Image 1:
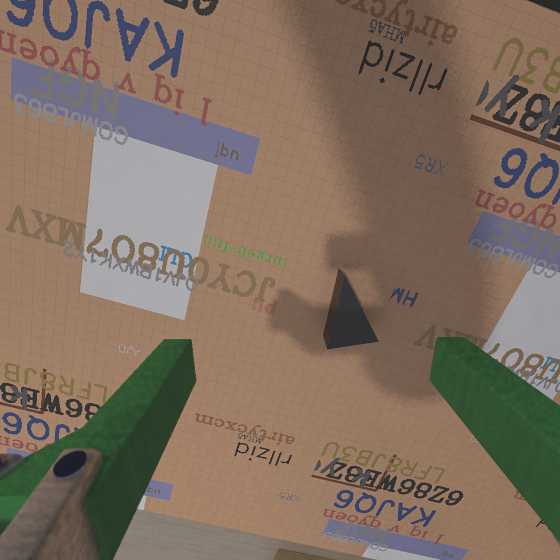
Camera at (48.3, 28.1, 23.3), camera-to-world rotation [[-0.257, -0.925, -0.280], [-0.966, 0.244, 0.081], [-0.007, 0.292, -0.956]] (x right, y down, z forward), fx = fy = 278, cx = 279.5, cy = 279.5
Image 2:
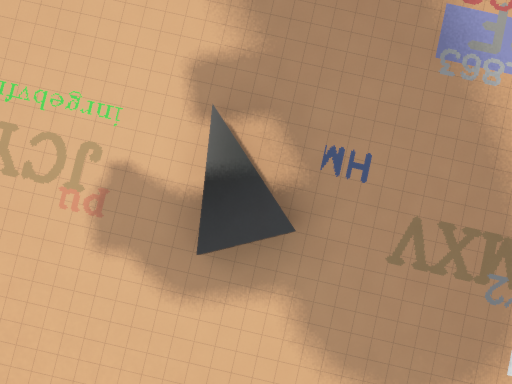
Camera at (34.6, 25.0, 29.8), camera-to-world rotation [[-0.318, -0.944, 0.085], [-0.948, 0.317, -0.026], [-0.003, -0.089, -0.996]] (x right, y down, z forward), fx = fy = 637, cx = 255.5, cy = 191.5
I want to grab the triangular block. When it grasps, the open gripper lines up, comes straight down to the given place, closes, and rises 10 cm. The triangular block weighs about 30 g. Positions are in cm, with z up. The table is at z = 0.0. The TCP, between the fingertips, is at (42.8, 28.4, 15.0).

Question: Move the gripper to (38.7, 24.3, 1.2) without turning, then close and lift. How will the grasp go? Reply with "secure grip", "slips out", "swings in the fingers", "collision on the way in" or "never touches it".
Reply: secure grip

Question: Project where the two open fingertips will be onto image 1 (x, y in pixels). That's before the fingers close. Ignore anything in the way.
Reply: (306, 297) and (402, 296)
